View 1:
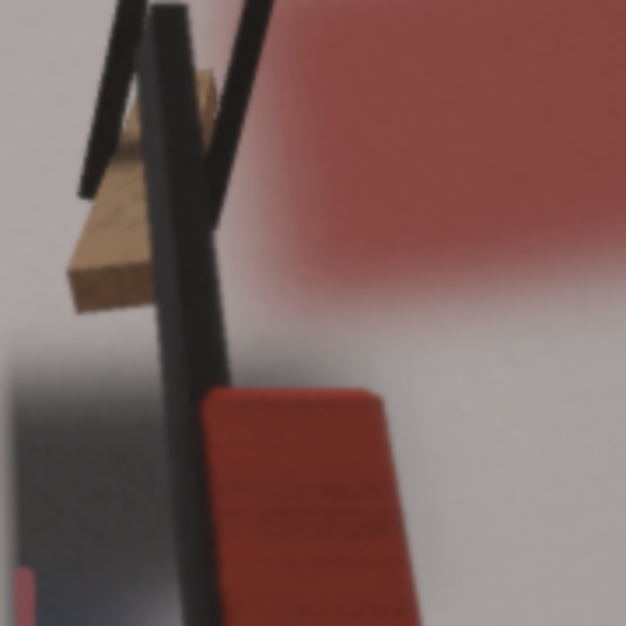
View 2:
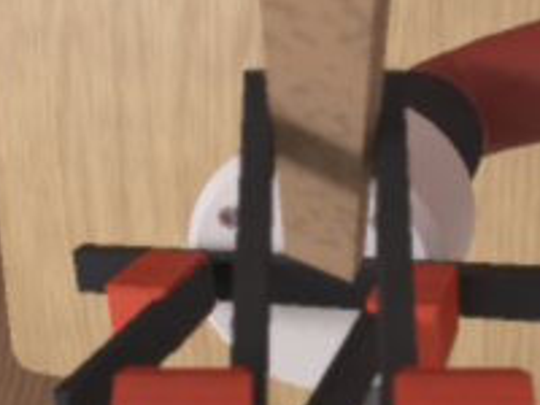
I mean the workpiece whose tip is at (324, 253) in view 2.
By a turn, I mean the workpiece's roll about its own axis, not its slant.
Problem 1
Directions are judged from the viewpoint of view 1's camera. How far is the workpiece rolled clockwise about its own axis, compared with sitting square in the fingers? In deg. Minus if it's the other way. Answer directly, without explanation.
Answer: -24
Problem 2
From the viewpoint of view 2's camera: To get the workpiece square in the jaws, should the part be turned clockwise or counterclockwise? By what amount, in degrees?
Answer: Counterclockwise, 24°
